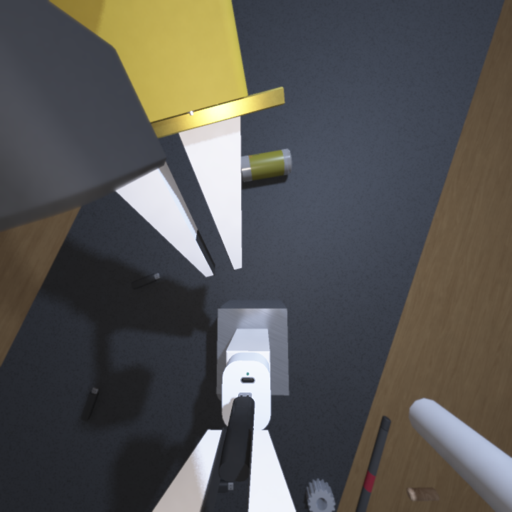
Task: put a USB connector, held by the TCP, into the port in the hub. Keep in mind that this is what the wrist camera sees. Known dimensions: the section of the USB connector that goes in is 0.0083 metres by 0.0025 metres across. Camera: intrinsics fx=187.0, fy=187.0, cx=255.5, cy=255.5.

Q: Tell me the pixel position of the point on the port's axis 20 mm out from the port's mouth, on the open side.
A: (245, 399)
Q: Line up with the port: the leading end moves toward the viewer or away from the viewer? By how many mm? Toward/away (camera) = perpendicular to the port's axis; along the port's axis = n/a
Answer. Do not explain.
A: 0.8 mm toward
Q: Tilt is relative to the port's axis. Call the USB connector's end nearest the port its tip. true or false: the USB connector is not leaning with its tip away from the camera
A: true
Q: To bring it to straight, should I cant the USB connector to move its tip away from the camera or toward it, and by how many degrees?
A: Tip away from the camera, 3°
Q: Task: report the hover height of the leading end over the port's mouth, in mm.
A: 14.0
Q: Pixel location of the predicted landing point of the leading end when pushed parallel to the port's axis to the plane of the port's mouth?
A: (247, 381)
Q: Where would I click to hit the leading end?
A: (245, 394)
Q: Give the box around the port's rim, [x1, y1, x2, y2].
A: [241, 378, 254, 382]
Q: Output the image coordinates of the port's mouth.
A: (247, 380)
